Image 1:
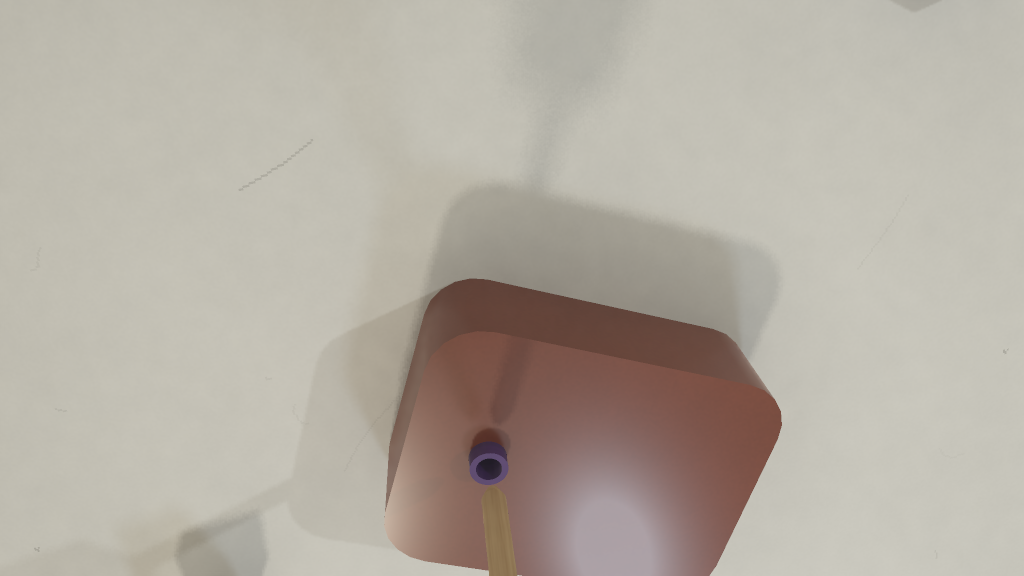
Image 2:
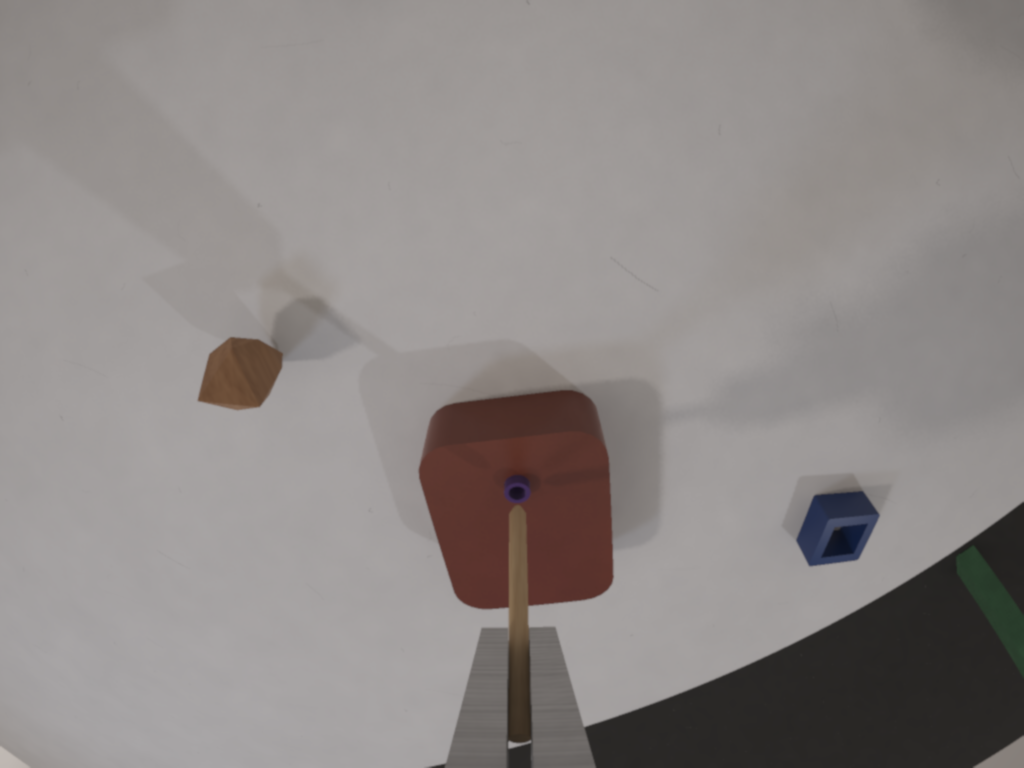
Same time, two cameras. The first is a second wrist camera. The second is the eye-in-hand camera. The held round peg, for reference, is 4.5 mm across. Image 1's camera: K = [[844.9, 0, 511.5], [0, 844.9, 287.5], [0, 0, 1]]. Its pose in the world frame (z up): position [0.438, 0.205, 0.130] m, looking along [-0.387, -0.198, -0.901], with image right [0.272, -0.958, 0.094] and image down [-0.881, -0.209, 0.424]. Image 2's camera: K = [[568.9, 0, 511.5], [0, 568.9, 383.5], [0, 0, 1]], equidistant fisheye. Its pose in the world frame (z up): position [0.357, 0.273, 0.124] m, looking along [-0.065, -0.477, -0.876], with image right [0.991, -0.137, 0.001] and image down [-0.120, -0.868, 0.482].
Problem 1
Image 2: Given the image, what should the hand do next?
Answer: It's lined up and straight, so slide it straight in.
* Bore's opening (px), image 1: (489, 469)
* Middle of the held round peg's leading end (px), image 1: (492, 490)
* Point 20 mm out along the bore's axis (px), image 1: (497, 542)
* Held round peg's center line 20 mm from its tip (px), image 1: (502, 569)
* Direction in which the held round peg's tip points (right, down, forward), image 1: [-0.10, -0.43, 0.90]
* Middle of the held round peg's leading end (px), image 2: (517, 508)
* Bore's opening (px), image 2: (517, 493)
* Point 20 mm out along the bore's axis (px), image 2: (517, 542)
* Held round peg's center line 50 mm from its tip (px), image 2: (518, 661)
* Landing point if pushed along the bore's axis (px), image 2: (517, 493)
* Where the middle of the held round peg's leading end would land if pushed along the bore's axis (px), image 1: (490, 469)

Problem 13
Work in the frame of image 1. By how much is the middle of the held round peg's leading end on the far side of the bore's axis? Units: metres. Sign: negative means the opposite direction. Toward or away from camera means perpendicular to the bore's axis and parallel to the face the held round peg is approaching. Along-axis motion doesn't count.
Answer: 0.0001
